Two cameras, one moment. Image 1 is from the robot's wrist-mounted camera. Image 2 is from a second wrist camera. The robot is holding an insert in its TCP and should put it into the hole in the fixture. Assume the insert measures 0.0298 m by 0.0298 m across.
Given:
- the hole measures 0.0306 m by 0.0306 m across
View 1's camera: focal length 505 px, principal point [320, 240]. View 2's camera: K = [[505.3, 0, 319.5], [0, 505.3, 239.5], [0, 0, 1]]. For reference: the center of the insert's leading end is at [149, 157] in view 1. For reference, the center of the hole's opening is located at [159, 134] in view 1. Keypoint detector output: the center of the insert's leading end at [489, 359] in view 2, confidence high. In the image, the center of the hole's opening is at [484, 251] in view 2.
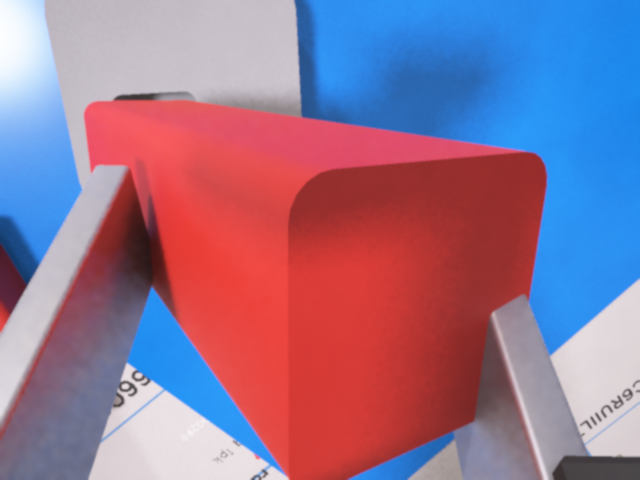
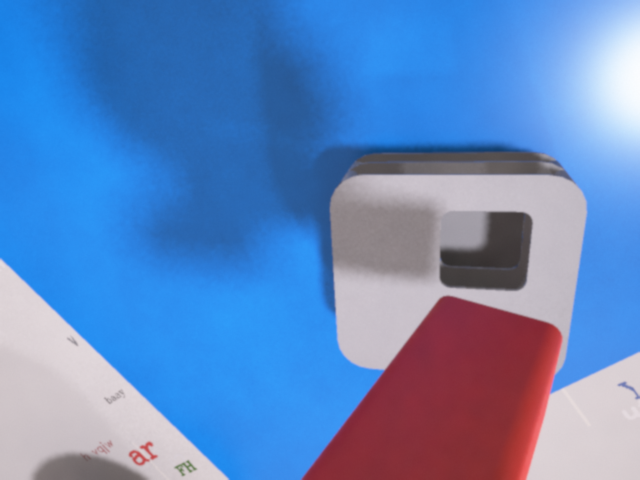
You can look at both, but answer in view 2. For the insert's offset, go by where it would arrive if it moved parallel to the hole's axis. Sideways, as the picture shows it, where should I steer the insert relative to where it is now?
Further right
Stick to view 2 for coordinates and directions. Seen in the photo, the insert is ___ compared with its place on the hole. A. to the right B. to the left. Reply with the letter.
B
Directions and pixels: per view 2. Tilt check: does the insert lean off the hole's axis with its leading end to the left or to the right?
Right
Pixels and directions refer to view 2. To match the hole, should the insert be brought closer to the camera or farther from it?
Closer
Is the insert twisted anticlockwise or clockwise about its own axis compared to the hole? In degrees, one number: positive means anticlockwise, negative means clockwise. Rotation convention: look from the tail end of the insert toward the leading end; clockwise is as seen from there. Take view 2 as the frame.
-4
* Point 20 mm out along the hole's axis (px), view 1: [154, 142]
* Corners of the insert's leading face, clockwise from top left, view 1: [81, 100], [200, 100], [206, 205], [96, 218]
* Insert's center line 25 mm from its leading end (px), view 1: [175, 173]
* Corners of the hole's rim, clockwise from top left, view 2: [441, 210], [534, 212], [525, 291], [438, 287]
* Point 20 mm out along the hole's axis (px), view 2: [487, 276]
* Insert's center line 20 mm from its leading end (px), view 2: [465, 408]
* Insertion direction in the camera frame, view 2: [0.23, -0.39, 0.89]
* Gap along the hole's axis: 62 mm
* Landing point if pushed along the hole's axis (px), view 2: [476, 256]
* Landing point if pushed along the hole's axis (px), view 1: [164, 128]
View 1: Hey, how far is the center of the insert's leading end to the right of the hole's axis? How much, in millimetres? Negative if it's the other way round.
2
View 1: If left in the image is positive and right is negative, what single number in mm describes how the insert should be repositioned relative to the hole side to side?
+2 mm
